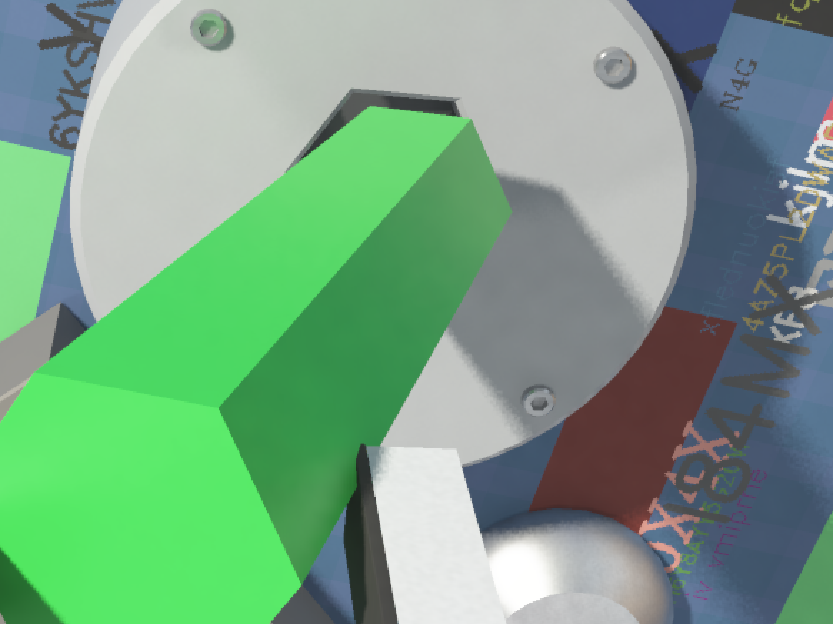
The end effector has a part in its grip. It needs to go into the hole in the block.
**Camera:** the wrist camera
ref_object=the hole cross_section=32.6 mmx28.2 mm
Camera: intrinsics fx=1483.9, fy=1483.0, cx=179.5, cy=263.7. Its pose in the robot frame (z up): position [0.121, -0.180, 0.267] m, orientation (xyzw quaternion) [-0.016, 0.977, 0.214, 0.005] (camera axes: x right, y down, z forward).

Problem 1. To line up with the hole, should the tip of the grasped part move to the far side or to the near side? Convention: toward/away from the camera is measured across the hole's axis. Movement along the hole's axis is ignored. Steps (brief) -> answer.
Tip at [410, 197], hole at [391, 181]
Gap along the axis ≈ 18.5 mm
Pushed straight in, it lands at [396, 154]
Its miss has a component of 24.9 px to the near side
Scale that way ≈ 5.73 px/mm
Offset = 24.9 / 5.73 = 4.3 mm
So: Far side
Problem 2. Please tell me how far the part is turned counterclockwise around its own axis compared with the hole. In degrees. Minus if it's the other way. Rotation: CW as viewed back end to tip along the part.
3
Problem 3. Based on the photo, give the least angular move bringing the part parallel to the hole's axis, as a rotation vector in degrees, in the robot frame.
[-7, -19, 0]
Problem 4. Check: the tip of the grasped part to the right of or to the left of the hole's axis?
Right
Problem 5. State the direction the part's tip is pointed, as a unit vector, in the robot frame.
[-0.33, 0.12, -0.94]
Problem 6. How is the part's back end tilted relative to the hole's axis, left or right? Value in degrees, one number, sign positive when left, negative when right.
15
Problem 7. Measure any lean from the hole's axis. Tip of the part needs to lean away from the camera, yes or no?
No
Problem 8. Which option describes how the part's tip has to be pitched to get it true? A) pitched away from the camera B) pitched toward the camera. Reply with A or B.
B
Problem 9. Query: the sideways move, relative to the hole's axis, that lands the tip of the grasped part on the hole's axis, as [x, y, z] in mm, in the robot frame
[0.4, 4.8, 0.0]
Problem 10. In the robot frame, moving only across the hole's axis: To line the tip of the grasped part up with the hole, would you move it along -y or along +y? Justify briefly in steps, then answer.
Move right ≈ -2.1 mm, along [-0.93, -0.36, 0.00]
Move to the far side ≈ 4.3 mm, along [-0.36, 0.93, 0.00]
y: -2.1 × -0.36 + 4.3 × 0.93 = 4.8 mm
So: +y
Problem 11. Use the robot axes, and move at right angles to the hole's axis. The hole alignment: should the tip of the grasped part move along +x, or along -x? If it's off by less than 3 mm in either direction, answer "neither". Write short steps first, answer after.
Move right ≈ -2.1 mm, along [-0.93, -0.36, 0.00]
Move to the far side ≈ 4.3 mm, along [-0.36, 0.93, 0.00]
x: -2.1 × -0.93 + 4.3 × -0.36 = 0.4 mm
So: neither
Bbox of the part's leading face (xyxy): [318, 107, 507, 285]
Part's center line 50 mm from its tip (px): [328, 294]
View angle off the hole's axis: 23°
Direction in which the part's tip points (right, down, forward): [0.34, -0.27, 0.90]
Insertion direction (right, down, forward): [0.02, -0.42, 0.91]
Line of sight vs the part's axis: 18°
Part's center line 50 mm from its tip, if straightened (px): [463, 356]
